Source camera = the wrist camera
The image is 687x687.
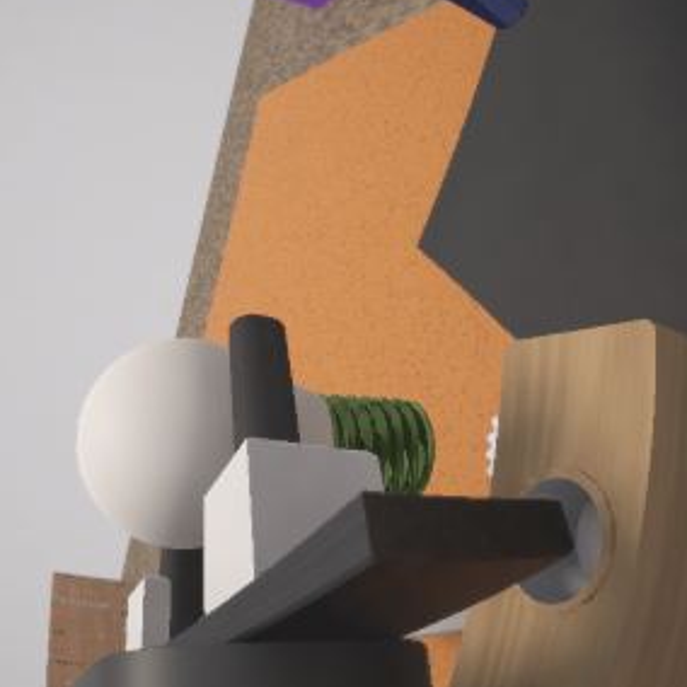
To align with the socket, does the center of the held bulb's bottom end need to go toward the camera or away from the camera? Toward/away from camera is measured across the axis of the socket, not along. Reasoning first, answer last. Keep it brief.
Leading end at [407, 452], socket at [552, 541]
Gap along the axis ≈ 19.7 mm
Pushed straight in, it lands at [468, 458]
Its miss has a component of 90.6 px away from the camera
Scale that way ≈ 2.93 px/mm
Offset = 90.6 / 2.93 = 30.9 mm
Final answer: Toward
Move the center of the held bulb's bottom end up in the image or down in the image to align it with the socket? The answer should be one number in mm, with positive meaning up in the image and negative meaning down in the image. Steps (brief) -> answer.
Leading end at [407, 452], socket at [552, 541]
Gap along the axis ≈ 19.7 mm
Pushed straight in, it lands at [468, 458]
Its miss has a component of 80.5 px up in the image
Scale that way ≈ 4.3 px/mm
Offset = 80.5 / 4.3 = 18.7 mm
Final answer: -18.7
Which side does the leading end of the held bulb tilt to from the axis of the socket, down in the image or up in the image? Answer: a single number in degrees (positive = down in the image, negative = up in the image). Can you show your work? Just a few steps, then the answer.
Leading end at [407, 452]
50 mm back along its center line: [202, 444]
If it were straight, that would be at [206, 426]
The difference has a component of 17.6 px down in the image
At about 4.76 px/mm, that's 17.6 / 4.76 = 3.7 mm
Its tail end leans asin(3.7 / 50) = 4° that way, so its leading end points up in the image
Final answer: -4
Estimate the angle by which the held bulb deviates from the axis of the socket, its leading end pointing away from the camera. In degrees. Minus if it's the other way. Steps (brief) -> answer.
If it were straight, the held bulb would be seen about 55° from end-on
It's seen about 58° from end-on
Its tail end leans 58 - 55 = 3° away from the camera, so its leading end points toward the camera
Final answer: -3
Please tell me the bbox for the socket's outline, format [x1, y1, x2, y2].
[509, 478, 601, 604]
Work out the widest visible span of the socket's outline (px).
127 px
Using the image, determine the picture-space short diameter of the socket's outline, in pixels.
92 px
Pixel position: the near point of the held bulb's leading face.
[435, 450]
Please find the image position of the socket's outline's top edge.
[557, 477]
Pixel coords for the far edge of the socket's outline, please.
[509, 537]
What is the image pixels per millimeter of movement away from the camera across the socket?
3.4
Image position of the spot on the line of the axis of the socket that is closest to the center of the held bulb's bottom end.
[488, 544]
